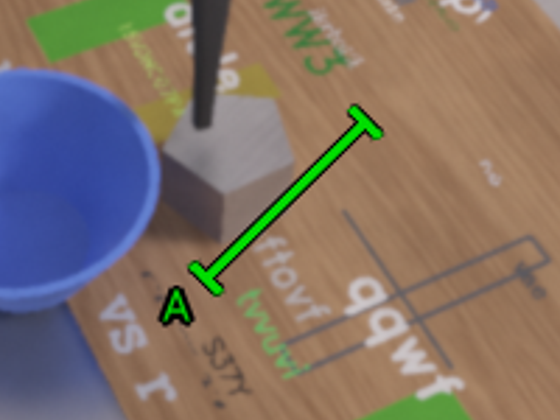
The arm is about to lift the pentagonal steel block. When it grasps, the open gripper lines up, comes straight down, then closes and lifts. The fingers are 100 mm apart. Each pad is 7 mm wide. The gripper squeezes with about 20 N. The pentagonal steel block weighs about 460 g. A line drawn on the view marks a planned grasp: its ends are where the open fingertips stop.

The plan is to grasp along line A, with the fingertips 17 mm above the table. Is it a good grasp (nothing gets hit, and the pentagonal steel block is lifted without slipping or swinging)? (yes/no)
no
